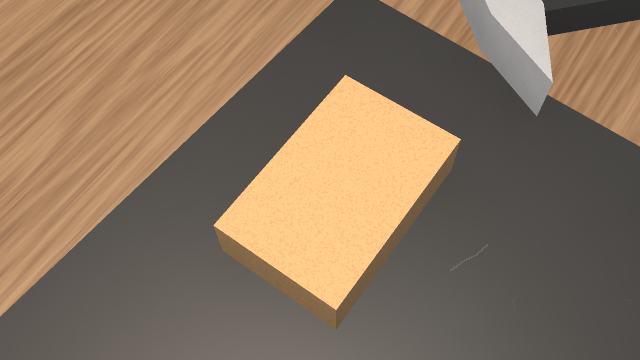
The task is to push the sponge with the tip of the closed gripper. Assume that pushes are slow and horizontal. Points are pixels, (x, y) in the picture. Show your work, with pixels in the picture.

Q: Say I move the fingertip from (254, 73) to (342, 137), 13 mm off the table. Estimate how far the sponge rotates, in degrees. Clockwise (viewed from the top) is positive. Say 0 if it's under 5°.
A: Center of mass: (340, 195)
Looking along the push, its line passes 23 mm left of the center of mass.
Pushing on the left turns it clockwise.
Answer: 11
